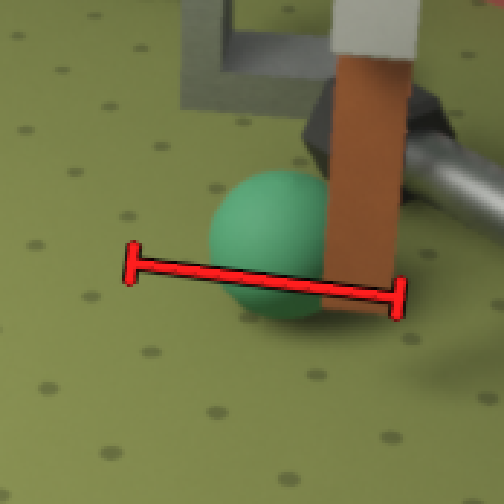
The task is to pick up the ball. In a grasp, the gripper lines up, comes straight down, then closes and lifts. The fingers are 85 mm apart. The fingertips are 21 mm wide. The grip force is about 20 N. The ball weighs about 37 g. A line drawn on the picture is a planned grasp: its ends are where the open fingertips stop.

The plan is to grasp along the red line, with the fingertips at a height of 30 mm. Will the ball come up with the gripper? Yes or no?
No
